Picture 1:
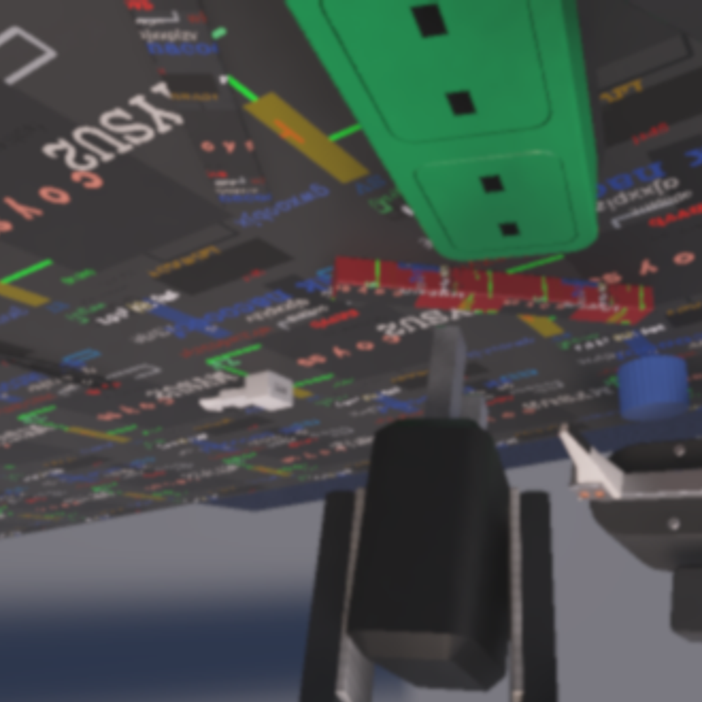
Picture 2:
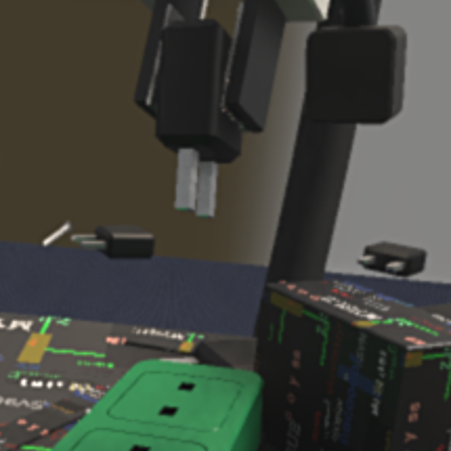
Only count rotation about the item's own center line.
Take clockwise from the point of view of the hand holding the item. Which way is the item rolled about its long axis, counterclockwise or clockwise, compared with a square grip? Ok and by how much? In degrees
counterclockwise, 9°
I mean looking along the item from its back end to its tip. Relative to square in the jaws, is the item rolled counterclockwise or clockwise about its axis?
counterclockwise
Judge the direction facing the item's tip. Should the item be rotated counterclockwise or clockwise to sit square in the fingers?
counterclockwise
